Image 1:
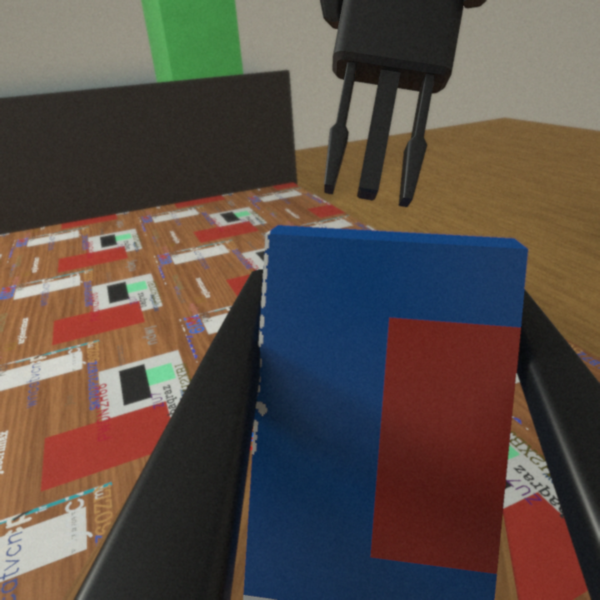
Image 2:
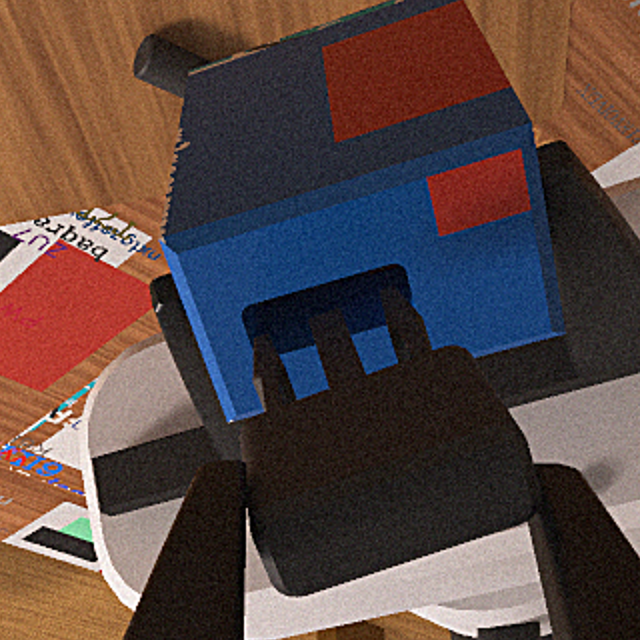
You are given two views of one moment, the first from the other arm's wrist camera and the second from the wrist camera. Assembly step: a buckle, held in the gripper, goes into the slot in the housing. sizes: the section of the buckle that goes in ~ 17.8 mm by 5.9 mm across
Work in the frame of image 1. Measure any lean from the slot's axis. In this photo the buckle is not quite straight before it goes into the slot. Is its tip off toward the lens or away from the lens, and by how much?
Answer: Toward the lens, 7°
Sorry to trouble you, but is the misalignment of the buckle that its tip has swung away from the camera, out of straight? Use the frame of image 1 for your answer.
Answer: No
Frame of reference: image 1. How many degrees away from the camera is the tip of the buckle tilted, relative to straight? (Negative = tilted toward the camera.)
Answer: -7°
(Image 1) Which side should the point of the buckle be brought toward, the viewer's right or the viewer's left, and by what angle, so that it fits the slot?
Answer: The viewer's right, 6°
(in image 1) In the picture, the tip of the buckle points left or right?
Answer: left
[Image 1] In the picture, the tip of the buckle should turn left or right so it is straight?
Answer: right
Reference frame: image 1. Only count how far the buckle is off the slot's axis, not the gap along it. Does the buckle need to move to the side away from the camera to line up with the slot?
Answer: No
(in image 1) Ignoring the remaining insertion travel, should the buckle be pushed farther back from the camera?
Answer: No.
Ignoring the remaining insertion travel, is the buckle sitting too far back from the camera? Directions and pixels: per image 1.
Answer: Yes.
